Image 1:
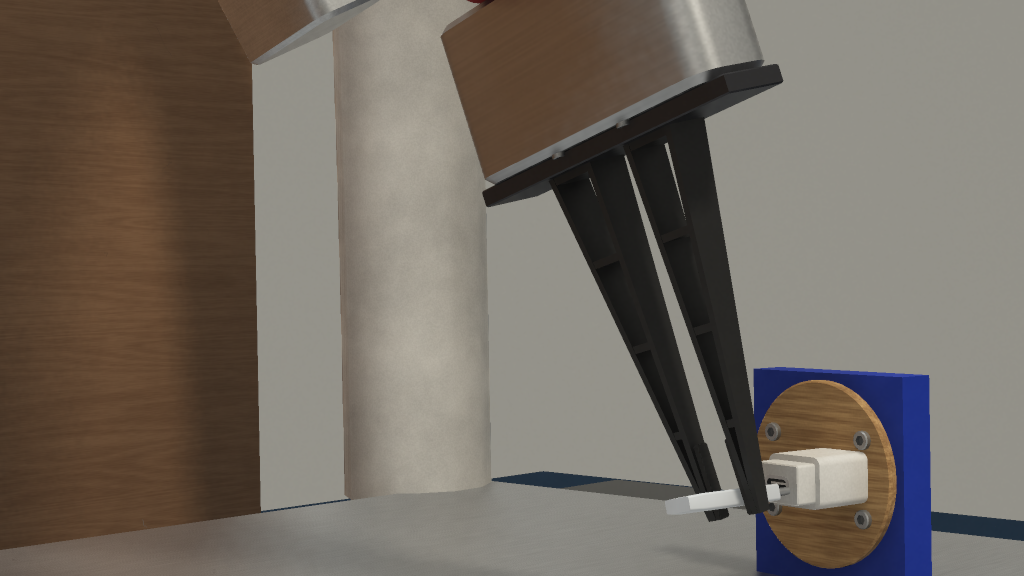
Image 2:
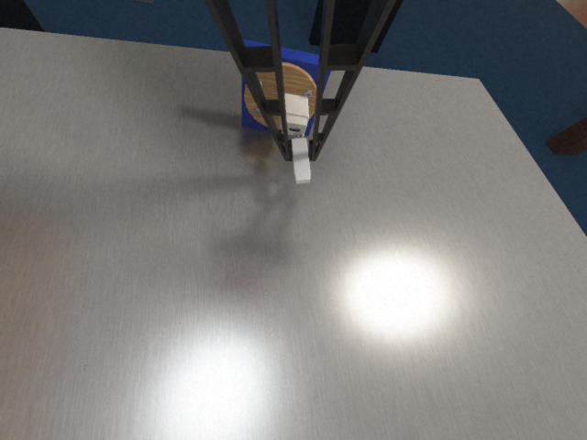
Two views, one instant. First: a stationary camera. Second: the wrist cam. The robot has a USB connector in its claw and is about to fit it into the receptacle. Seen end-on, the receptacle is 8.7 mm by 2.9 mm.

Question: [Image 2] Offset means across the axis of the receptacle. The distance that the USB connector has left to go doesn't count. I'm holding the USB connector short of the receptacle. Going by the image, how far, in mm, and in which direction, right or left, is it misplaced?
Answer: 3 mm, right
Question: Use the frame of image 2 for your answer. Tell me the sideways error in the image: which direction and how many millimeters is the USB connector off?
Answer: Right, 3 mm
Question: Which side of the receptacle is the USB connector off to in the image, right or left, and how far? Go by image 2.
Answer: Right, 3 mm
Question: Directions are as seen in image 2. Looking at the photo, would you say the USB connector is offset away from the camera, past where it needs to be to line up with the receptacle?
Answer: Yes
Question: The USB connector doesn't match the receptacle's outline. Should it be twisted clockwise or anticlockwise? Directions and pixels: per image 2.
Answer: clockwise
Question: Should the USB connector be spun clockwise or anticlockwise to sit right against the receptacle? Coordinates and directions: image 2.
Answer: clockwise
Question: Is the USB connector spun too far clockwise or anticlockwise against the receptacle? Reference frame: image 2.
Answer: anticlockwise
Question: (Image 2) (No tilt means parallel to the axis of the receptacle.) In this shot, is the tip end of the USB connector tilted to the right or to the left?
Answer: It's tilted to the left.
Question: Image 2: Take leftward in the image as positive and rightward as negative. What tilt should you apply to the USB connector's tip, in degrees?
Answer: -3.2°
